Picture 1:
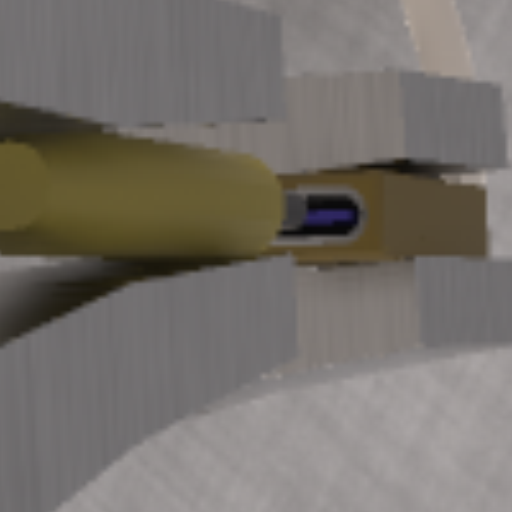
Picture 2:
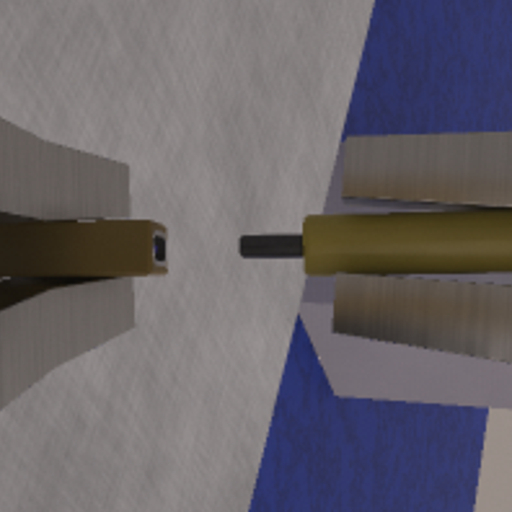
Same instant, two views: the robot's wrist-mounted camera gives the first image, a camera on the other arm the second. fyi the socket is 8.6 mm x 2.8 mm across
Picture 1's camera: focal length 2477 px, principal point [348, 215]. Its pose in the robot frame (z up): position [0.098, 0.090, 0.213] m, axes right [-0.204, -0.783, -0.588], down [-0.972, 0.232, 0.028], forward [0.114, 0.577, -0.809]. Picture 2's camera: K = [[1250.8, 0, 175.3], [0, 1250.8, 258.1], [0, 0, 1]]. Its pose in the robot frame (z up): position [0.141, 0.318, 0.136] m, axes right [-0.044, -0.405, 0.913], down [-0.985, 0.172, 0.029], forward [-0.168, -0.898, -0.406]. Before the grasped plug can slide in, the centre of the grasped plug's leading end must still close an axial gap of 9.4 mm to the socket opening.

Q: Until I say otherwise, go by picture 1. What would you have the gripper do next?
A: It's lined up and straight, so slide it straight in.
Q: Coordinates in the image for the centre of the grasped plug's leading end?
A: [250, 212]
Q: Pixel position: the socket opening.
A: [301, 216]
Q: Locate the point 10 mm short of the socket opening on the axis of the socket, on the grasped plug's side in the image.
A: [245, 211]
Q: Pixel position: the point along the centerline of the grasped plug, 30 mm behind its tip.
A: [36, 191]
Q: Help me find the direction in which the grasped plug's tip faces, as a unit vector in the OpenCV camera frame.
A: [0.35, 0.04, 0.94]
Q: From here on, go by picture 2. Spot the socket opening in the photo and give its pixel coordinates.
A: [159, 248]
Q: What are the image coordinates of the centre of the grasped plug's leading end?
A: [242, 247]
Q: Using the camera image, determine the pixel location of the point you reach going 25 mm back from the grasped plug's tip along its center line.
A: [469, 242]
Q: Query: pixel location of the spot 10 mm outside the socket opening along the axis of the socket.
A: [247, 246]
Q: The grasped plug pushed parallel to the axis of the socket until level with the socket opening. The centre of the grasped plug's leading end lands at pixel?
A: [159, 249]
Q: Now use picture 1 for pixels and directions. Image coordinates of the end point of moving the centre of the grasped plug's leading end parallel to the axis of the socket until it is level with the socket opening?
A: [303, 217]
